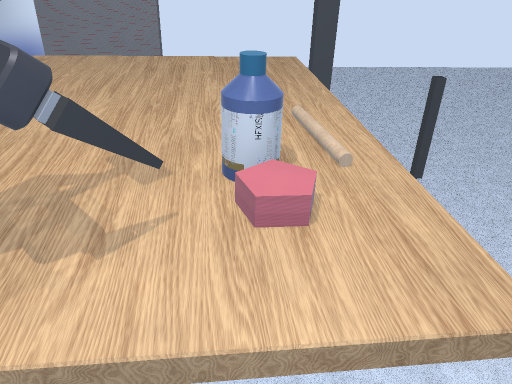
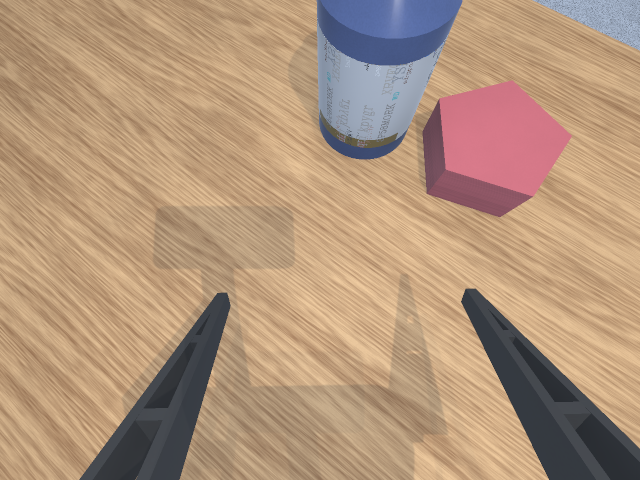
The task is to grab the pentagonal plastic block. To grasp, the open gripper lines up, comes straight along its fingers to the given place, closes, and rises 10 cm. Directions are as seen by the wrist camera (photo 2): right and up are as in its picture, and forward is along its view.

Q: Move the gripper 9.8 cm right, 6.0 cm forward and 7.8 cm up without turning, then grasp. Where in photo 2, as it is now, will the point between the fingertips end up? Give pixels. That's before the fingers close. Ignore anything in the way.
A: (492, 155)

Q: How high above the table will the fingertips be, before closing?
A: 2.6 cm

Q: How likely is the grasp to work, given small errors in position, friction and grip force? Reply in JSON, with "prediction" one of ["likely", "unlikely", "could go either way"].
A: {"prediction": "likely"}

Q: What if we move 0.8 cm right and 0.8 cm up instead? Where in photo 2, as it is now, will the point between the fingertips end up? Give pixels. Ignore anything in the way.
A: (363, 279)

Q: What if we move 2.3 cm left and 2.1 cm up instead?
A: (292, 248)

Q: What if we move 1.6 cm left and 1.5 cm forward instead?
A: (309, 291)

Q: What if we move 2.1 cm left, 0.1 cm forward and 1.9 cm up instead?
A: (297, 252)
